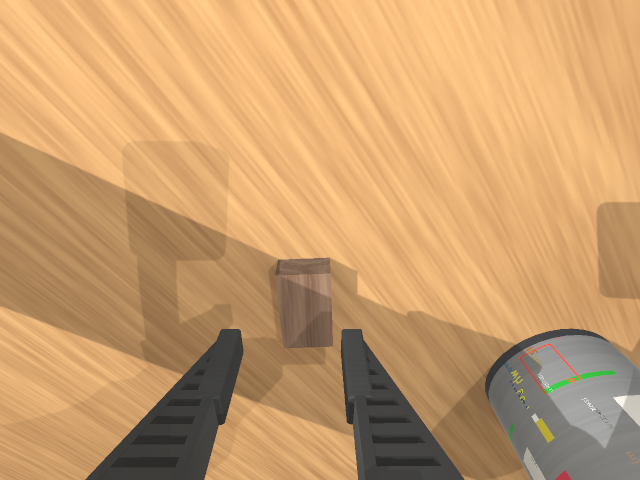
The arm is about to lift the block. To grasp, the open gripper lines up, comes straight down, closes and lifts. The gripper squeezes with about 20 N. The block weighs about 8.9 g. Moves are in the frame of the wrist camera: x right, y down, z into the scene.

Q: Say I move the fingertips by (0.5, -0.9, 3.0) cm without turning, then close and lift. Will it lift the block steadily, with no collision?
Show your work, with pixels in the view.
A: Open fingertips: (267, 303) and (346, 302)
Their height above the table: 0.6 cm
Way in: clear.
The fingers overlap it by 0.8 cm from their tips.
Width at the pads: 2.4 cm
Once gripped, the pads press on it head-on.
Weight: about 8.9 g
Center of mass: (306, 303), 0.0 cm horizontally from the middle of where it's gripped
The pads can hold that.
Answer: Yes
